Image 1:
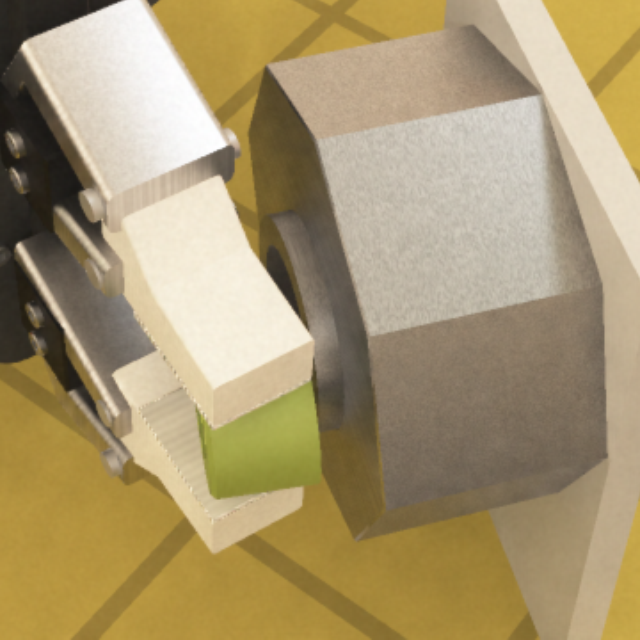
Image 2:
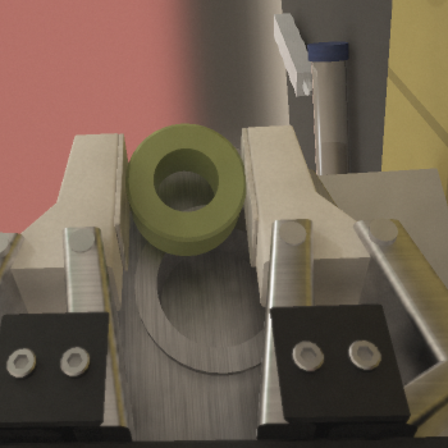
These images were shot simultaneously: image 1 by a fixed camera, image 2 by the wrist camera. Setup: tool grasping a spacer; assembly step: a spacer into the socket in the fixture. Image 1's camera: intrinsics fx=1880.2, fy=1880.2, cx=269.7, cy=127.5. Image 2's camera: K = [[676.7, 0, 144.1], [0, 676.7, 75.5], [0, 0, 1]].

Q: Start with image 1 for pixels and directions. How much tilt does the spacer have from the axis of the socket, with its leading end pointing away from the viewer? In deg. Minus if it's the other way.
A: -4
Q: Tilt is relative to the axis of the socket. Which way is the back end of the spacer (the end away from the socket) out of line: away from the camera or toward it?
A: Away from the camera
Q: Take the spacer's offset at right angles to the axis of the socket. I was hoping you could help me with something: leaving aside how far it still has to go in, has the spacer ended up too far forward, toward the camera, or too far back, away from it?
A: forward
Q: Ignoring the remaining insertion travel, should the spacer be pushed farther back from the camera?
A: Yes.
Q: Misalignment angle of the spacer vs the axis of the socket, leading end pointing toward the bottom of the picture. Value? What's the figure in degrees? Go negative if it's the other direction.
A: 4
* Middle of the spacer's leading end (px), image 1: [306, 400]
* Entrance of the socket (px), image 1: [287, 324]
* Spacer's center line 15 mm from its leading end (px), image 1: [203, 415]
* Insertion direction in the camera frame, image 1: [0.96, -0.19, 0.18]
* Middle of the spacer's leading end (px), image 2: [185, 199]
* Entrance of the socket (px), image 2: [217, 283]
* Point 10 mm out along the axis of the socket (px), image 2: [218, 270]
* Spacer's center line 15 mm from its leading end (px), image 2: [186, 180]
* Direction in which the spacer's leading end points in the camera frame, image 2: [0.04, 0.42, 0.91]
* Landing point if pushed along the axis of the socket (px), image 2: [185, 203]
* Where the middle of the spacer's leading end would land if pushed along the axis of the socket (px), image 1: [320, 396]
